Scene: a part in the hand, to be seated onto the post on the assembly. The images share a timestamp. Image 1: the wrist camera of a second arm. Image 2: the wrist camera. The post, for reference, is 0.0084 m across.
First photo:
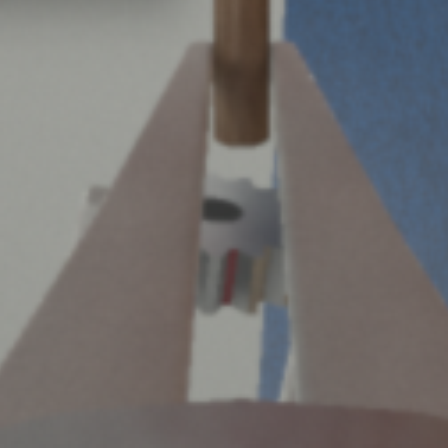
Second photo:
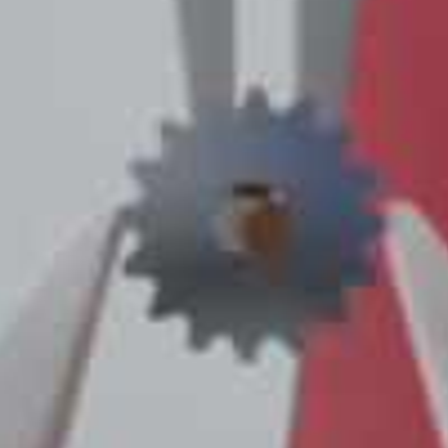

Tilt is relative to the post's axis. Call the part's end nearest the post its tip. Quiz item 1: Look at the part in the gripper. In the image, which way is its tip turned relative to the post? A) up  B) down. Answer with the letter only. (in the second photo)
B
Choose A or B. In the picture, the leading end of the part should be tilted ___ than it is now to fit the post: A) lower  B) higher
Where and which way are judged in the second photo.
B
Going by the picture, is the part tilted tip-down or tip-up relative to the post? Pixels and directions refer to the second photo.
tip-down
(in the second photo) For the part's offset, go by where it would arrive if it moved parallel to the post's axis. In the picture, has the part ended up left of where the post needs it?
Yes
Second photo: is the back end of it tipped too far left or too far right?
left
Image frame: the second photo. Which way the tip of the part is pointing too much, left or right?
It points too much to the right.
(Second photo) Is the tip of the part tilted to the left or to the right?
The tip is tilted to the right.
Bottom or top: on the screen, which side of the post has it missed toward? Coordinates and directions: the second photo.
top
